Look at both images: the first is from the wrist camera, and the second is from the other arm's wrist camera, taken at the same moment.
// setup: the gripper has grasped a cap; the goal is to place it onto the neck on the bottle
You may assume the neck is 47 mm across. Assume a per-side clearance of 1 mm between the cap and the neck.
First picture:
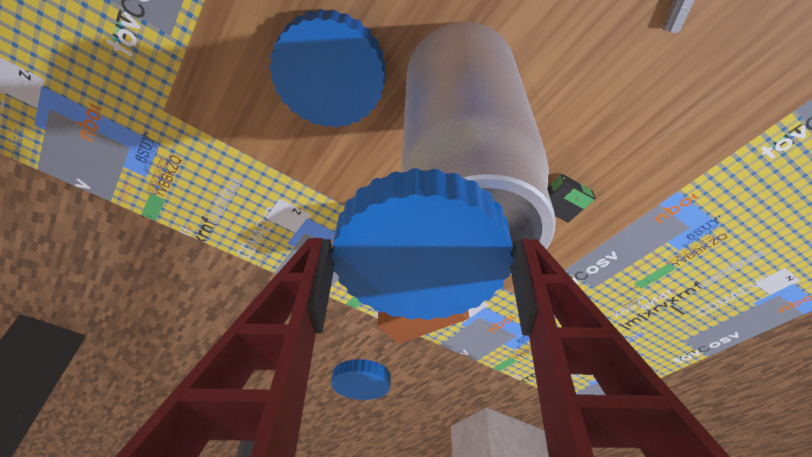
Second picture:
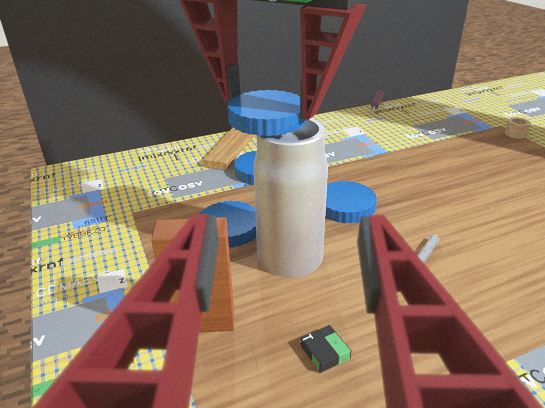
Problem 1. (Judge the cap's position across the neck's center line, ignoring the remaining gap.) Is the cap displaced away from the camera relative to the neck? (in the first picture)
No
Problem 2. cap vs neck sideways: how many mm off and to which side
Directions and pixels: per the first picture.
18.8 mm, left
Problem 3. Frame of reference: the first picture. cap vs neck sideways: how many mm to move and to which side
18.8 mm, right
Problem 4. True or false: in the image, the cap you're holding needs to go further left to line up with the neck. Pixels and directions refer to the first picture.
False
